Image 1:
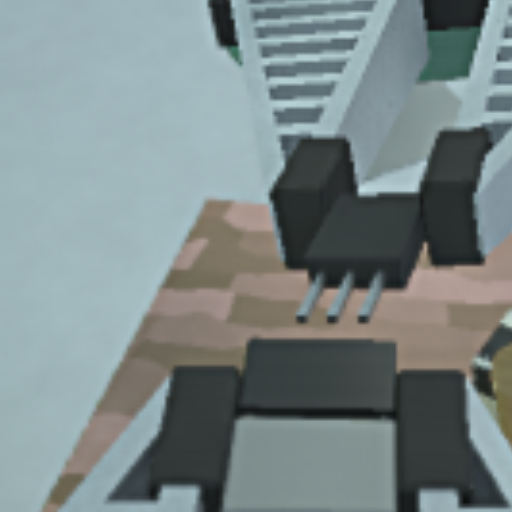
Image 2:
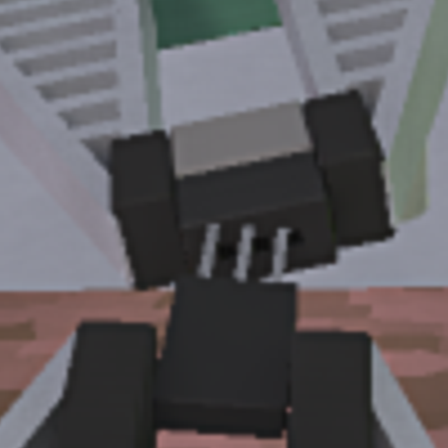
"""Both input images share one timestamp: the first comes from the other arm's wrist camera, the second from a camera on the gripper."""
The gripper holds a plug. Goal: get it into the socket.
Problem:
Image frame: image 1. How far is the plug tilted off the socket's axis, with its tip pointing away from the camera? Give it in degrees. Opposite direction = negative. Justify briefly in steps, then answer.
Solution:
Tip at [332, 319]
20 mm back along its center line: [377, 227]
If it were straight, that would be at [340, 207]
The difference has a component of 14.3 px away from the camera
At about 6.52 px/mm, that's 14.3 / 6.52 = 2.2 mm
Its tail end leans asin(2.2 / 20) = 6° that way, so its tip points towards the camera
Final answer: -6

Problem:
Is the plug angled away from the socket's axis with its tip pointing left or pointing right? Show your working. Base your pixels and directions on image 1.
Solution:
Tip at [332, 319]
20 mm back along its center line: [377, 227]
If it were straight, that would be at [340, 207]
The difference has a component of 38.5 px right
At about 8.23 px/mm, that's 38.5 / 8.23 = 4.7 mm
Its tail end leans asin(4.7 / 20) = 14° that way, so its tip points left
Final answer: Left

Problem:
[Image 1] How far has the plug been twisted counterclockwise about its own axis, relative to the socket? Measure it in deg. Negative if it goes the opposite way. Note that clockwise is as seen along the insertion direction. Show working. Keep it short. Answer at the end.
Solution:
Across its tip, its midline runs from [296, 319] to [367, 319]
Matched to the socket, that would run from [296, 313] to [368, 325]
So it's rolled about 10° clockwise
Final answer: -10

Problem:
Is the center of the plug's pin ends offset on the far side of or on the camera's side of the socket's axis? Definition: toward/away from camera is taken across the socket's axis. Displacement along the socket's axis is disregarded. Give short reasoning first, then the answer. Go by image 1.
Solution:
Image 1: tip at [332, 319], socket at [323, 365]
Image 2: tip at [248, 230], socket at [260, 245]
Let g be the gap along the axis, d the offset away from image 1's camera, and s the offset to the right in image 1
s ≈ 0.6 mm
In image 1 it looks 5.0 mm out along the axis: 0.71 g - 0.7 d = 5.0
In image 2 it looks -1.7 mm out along the axis: 0.54 g + 0.84 d + 0.07 s = -1.7
Solving: g = 3.1 mm, d = -4.0 mm
Final answer: Camera's side

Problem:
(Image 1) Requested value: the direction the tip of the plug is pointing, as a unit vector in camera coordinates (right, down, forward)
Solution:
[-0.23, 0.51, -0.82]

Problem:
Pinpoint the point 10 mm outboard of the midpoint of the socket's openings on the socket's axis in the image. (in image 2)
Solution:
[271, 300]

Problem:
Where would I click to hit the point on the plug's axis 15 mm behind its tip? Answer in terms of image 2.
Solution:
[231, 337]

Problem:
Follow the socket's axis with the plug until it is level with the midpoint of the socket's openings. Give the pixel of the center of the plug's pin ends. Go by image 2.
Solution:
[245, 215]

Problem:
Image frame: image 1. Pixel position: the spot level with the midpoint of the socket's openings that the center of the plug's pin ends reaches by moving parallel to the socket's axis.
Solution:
[330, 338]

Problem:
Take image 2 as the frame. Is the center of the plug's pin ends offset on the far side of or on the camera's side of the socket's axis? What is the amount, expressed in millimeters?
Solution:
4.0 mm to the camera's side

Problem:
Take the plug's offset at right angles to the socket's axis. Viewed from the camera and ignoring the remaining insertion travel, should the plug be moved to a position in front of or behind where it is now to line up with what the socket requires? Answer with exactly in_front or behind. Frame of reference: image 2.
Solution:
behind
